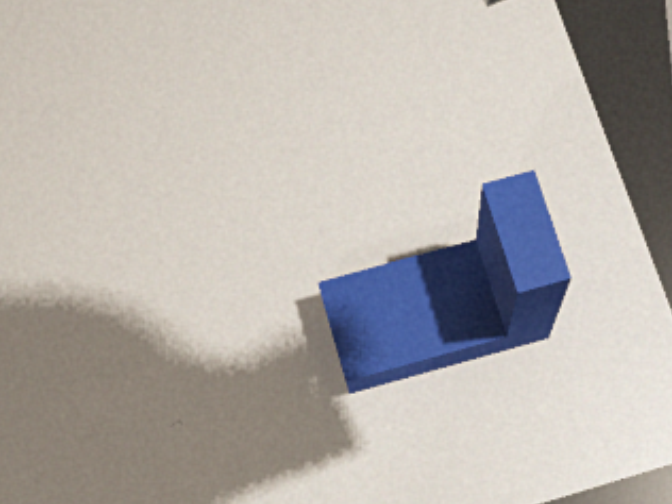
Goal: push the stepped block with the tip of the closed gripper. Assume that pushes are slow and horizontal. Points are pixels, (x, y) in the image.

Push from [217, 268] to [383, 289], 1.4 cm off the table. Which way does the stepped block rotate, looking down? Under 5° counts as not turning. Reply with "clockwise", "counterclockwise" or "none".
none

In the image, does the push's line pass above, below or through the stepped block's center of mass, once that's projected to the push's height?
Through it

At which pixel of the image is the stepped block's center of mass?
[464, 292]

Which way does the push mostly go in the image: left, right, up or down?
right
